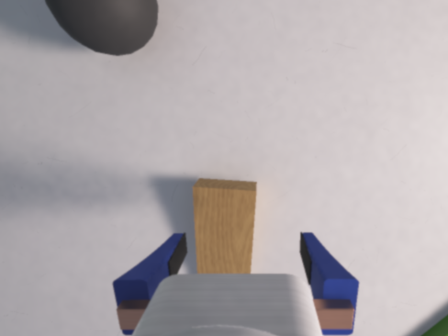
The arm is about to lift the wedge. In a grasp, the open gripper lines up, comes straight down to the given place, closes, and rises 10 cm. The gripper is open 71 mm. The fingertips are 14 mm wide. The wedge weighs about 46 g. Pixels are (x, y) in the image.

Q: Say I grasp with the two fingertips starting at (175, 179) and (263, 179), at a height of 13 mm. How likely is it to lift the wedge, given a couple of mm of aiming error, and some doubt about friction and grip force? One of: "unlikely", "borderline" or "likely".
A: borderline
